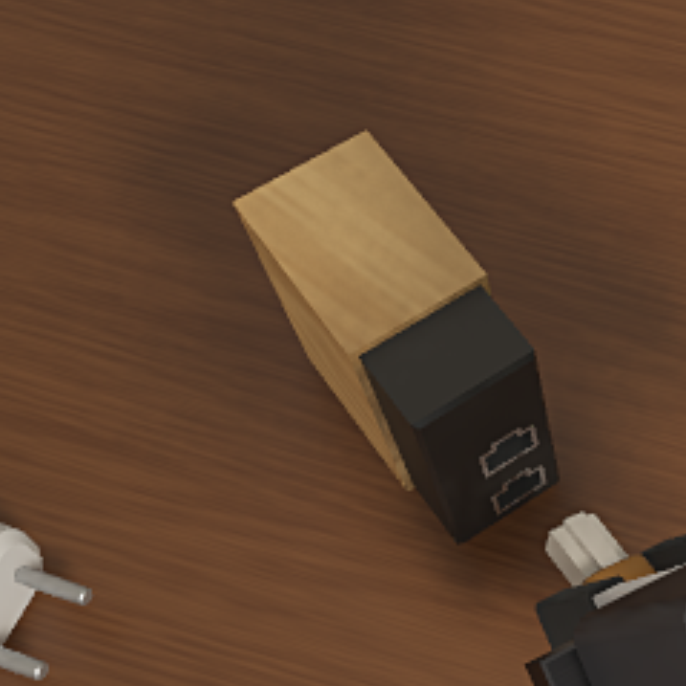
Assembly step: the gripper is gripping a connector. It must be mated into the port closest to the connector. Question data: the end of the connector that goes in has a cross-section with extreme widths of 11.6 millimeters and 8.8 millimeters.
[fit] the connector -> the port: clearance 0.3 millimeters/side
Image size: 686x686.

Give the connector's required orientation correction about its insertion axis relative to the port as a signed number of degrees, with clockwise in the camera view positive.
-20°
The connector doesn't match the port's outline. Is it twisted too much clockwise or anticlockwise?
clockwise
